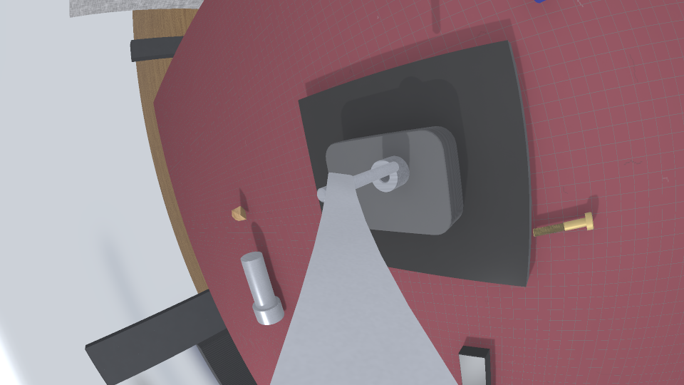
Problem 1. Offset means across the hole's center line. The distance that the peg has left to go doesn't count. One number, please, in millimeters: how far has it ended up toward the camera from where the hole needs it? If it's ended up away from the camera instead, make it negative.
+16 mm
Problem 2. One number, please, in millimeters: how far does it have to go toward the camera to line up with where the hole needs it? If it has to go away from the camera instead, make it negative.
-16 mm
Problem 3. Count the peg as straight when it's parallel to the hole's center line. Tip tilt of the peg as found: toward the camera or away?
As found, the tip is tilted 2° away from the camera.
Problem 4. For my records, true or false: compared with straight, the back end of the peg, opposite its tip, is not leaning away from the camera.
True
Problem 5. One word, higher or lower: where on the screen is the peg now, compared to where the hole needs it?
higher
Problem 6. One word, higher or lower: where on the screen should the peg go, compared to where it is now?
lower
